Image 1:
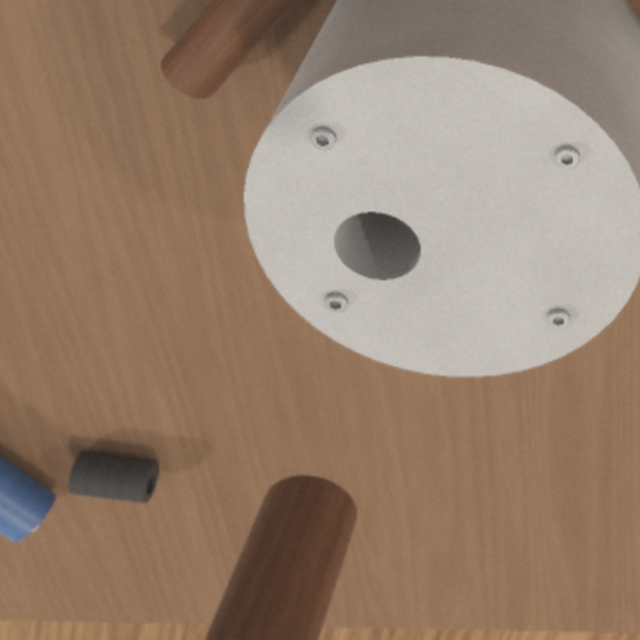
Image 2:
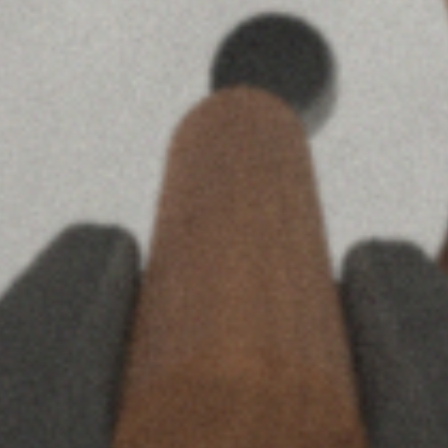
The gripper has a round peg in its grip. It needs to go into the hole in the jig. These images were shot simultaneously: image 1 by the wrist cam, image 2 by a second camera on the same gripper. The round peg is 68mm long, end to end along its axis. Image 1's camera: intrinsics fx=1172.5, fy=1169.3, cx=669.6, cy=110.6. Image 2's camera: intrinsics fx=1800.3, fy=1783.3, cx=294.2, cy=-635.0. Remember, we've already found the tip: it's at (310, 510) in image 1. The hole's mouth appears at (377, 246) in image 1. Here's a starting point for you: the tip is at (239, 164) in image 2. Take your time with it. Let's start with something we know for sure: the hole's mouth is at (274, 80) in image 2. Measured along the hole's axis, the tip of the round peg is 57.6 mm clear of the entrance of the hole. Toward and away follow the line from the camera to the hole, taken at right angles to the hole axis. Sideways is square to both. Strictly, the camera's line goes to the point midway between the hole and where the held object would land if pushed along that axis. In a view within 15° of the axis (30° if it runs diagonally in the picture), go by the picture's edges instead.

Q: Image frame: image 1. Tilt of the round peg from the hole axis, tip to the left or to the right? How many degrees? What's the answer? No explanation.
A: 2° right
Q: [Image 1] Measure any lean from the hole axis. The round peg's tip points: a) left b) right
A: b
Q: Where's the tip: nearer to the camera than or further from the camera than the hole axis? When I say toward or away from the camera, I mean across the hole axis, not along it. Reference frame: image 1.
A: nearer
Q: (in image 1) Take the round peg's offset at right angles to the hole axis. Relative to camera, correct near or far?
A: Far
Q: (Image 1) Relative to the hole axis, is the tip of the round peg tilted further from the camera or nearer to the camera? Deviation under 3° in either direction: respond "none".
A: further
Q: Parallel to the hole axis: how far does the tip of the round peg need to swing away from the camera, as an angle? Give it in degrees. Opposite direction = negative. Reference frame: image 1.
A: -5
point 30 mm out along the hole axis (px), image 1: (333, 371)
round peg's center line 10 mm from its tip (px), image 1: (287, 572)
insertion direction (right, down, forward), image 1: [0.01, -0.53, 0.85]
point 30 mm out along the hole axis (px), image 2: (282, 103)
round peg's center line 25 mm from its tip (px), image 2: (239, 242)
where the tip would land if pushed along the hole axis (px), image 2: (235, 104)
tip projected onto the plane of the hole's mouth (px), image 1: (400, 234)
